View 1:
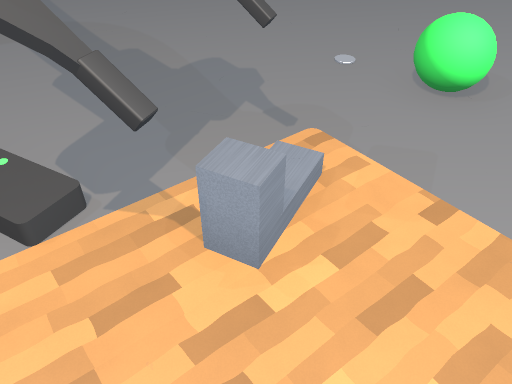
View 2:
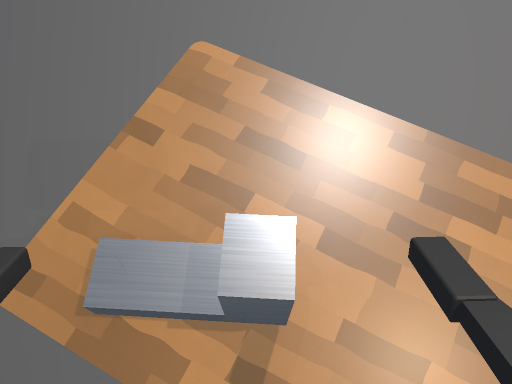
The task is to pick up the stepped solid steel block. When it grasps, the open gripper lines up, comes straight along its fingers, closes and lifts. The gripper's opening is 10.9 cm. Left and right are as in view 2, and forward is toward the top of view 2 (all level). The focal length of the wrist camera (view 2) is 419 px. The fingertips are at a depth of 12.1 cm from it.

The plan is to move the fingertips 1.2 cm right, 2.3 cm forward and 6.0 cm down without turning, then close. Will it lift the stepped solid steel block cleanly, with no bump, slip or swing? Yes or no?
Yes

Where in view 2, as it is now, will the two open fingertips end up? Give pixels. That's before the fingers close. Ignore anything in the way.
(135, 250) and (383, 244)

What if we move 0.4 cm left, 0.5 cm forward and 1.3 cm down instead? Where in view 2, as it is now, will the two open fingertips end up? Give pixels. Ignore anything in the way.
(40, 255) and (380, 247)

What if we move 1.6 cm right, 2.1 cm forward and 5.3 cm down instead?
(141, 249) and (398, 243)

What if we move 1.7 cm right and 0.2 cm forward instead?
(90, 251) and (465, 242)
